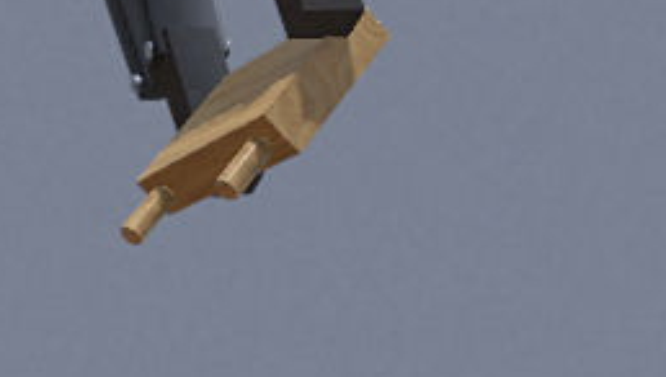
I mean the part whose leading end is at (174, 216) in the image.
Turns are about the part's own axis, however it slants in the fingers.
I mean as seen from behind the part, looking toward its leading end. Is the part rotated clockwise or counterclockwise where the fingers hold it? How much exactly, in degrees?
19° counterclockwise

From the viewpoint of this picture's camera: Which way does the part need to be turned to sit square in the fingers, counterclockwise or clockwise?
Counterclockwise

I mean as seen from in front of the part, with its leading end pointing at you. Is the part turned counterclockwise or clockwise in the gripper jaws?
Clockwise
